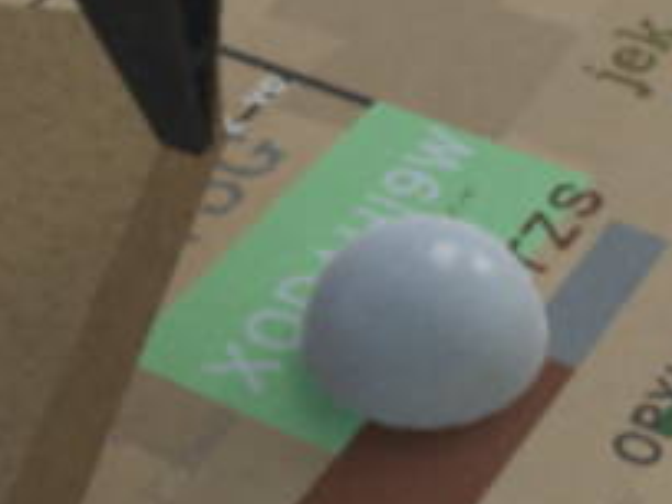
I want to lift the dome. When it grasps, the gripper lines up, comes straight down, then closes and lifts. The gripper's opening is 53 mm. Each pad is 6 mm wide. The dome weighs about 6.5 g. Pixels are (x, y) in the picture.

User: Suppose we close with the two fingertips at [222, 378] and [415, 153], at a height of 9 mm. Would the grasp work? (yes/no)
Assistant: no
